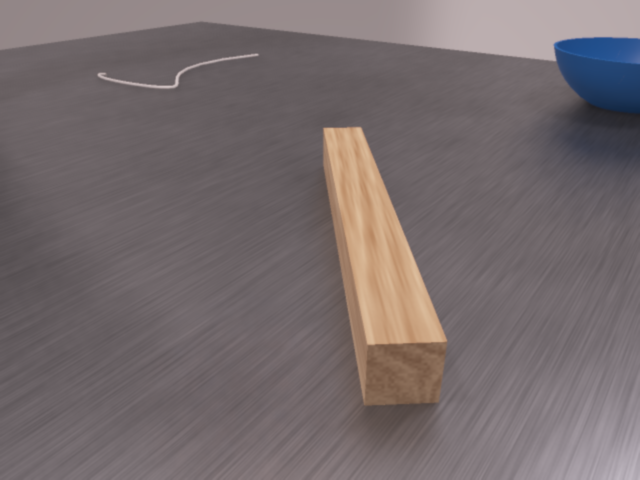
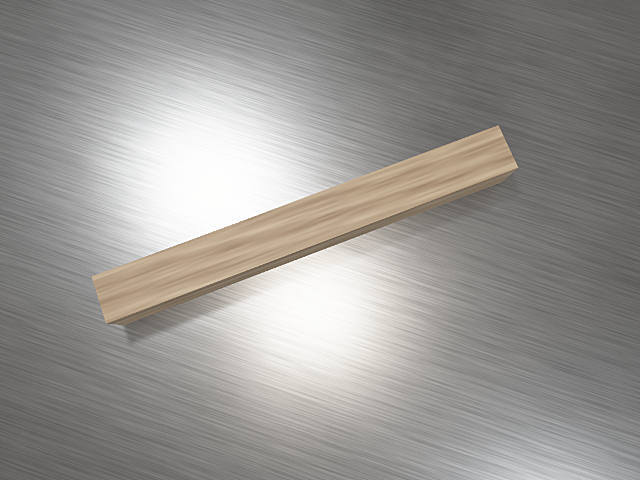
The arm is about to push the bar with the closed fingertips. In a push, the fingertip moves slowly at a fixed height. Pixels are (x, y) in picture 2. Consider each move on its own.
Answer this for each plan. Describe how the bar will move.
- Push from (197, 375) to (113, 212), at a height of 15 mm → It slides, and turns clockwise by about 30° (seen from above).
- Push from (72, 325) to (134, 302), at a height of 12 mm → It slides along with almost no turn.
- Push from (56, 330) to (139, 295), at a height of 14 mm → It slides along with almost no turn.
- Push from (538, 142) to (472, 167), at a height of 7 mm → It slides along with almost no turn.
